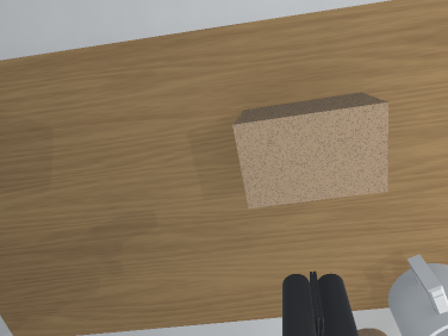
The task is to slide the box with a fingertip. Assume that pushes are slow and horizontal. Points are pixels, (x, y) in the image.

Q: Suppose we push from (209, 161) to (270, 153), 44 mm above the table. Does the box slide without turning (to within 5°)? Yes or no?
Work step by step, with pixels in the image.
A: In the image, it goes mostly right.
The center of mass is at (309, 146).
The push's line passes through the center of mass.
Pushing right, through the center of mass, slides it with almost no turn.
Answer: Yes
